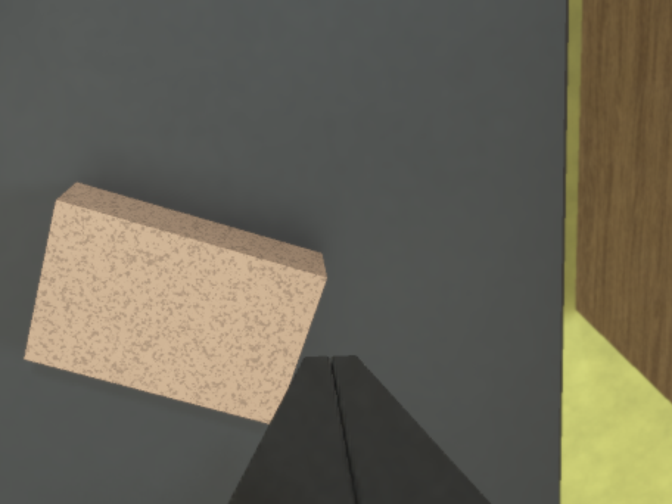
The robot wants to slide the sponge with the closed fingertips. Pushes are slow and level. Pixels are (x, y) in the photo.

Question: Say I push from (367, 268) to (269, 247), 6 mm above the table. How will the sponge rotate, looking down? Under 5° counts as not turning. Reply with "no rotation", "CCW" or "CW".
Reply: CCW
